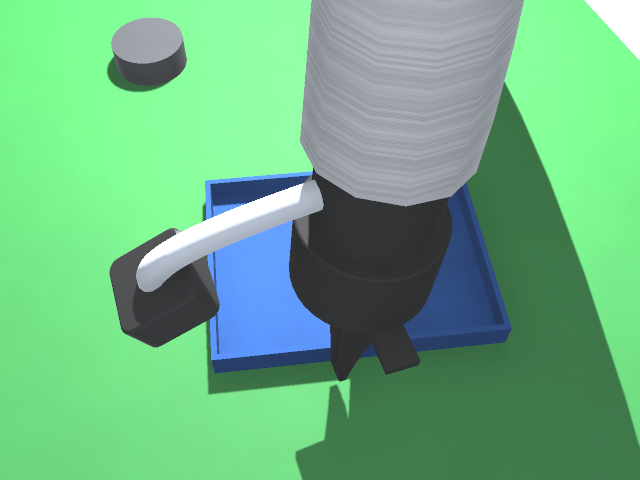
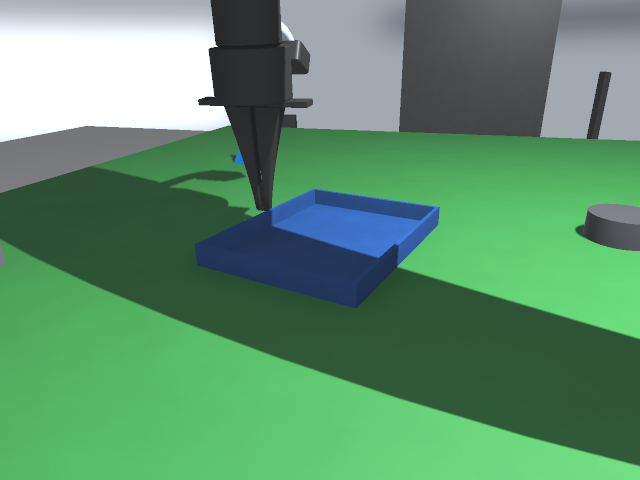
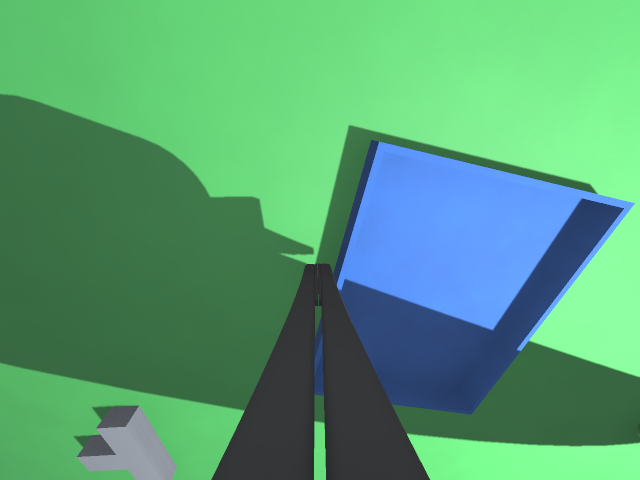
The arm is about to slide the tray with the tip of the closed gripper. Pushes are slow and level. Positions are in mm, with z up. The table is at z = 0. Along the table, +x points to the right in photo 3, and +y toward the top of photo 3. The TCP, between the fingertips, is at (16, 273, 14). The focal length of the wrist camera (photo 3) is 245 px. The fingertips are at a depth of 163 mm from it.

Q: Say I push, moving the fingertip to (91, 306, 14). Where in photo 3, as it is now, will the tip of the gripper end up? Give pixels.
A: (439, 219)

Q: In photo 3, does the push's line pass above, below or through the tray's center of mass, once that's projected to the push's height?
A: Above it

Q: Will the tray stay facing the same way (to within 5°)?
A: No

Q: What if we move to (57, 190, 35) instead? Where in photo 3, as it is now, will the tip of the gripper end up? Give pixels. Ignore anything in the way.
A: (374, 377)

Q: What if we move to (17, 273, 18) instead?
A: (319, 269)
